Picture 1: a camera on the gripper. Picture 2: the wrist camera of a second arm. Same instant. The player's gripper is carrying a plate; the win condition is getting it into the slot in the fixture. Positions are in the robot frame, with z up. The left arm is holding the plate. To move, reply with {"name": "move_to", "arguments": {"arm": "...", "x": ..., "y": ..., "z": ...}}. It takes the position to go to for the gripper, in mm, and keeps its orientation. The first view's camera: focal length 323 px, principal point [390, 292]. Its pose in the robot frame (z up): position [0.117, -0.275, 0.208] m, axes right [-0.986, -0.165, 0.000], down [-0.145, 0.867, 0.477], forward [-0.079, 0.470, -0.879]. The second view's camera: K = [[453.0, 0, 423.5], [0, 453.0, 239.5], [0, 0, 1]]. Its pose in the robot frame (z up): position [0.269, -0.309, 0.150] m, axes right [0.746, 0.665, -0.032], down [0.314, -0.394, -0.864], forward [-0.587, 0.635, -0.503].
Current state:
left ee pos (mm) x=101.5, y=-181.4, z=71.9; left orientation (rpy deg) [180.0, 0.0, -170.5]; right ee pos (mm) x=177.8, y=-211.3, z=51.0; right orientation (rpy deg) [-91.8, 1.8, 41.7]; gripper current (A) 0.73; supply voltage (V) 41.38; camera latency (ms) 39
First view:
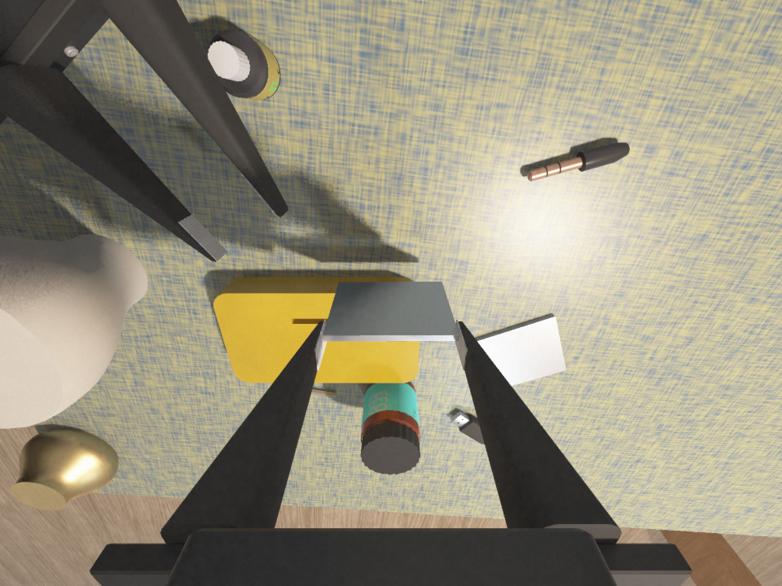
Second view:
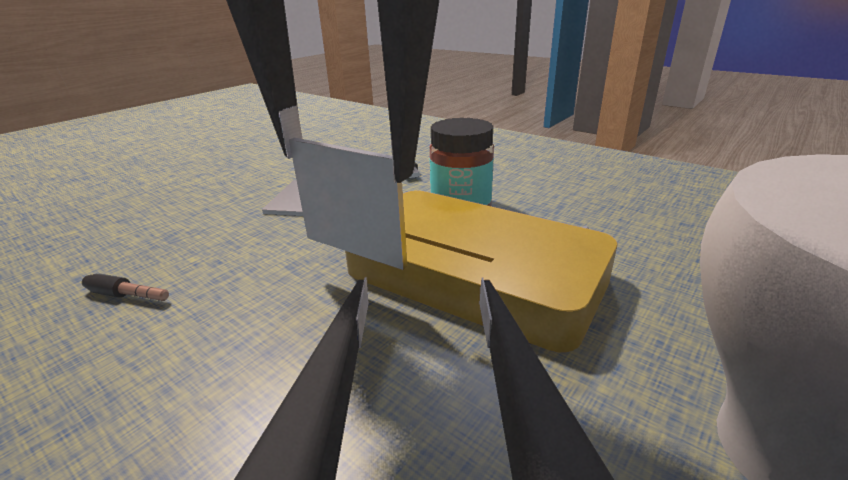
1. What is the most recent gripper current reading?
0.73 A
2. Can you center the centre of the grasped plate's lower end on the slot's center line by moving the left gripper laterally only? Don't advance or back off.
{"name": "move_to", "arguments": {"arm": "left", "x": 130.4, "y": -147.8, "z": 71.9}}
